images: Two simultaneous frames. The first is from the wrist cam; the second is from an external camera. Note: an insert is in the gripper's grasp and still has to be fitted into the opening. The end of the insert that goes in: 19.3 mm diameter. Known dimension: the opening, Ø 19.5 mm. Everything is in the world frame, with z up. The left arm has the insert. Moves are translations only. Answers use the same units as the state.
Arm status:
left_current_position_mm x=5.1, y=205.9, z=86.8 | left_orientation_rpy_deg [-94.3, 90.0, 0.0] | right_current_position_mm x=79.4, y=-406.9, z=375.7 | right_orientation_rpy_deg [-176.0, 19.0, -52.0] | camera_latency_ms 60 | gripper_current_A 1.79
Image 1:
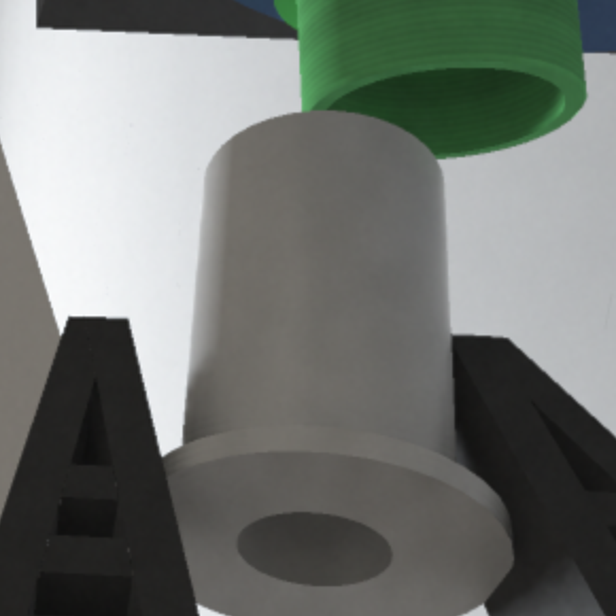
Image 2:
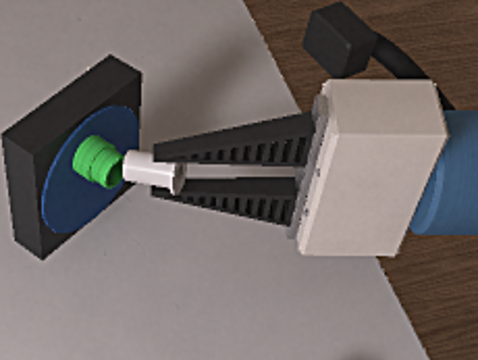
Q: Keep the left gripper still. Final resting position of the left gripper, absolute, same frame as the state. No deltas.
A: x=5.1, y=205.9, z=86.8
